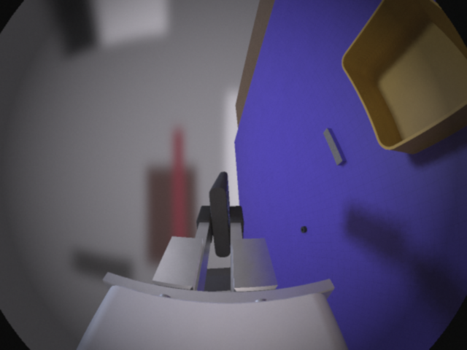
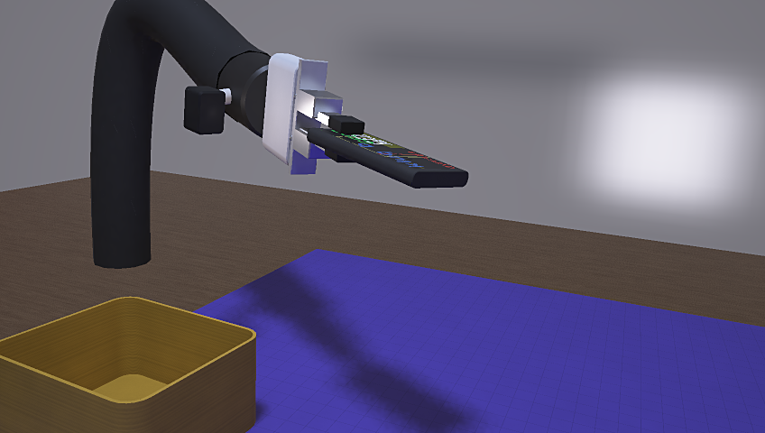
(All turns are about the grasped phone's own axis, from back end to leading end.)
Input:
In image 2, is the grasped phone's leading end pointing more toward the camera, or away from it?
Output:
Toward
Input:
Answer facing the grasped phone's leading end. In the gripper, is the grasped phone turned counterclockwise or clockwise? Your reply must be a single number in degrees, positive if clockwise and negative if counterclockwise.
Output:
+4
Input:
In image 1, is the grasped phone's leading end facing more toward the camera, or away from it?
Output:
Away
